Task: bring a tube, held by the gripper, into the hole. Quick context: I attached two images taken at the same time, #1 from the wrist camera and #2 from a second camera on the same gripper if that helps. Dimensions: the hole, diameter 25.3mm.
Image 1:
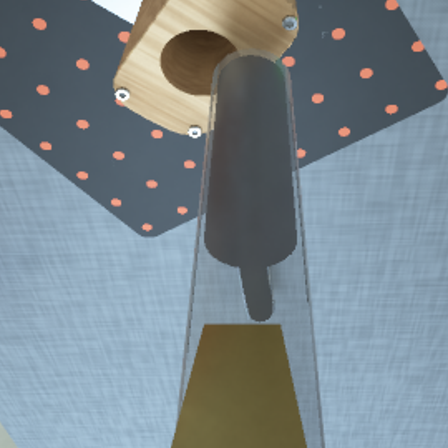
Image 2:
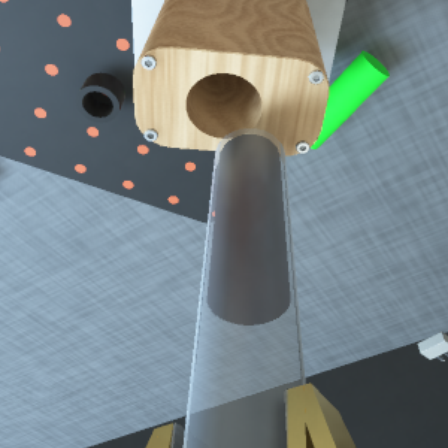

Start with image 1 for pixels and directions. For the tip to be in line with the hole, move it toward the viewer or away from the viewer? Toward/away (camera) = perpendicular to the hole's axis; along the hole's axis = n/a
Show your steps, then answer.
Image 1: tip at (251, 79), hole at (200, 64)
Image 2: tip at (250, 155), hole at (224, 107)
Let g be the gap along the axis, d the offset away from image 1's camera, and s the offset to the right in image 1
s ≈ 15.7 mm
In image 1 it looks 2.3 mm out along the axis: 0.58 g + 0.81 d - 0.07 s = 2.3
In image 2 it looks 10.1 mm across the axis (right is positive): -0.85 d + 0.53 s = 10.1
Solving: g = 8.8 mm, d = -2.1 mm
Answer: away
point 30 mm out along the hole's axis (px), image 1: (191, 130)
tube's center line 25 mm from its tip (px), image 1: (251, 137)
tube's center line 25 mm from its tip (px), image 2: (249, 207)
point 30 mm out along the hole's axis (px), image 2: (218, 163)
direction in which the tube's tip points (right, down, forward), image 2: [0.00, -0.57, 0.82]
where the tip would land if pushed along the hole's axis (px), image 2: (250, 140)
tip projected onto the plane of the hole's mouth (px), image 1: (251, 62)
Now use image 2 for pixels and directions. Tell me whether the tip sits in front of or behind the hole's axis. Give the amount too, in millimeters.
12.7 mm behind
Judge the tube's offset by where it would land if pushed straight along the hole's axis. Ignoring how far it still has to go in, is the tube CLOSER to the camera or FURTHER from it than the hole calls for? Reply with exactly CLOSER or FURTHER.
FURTHER
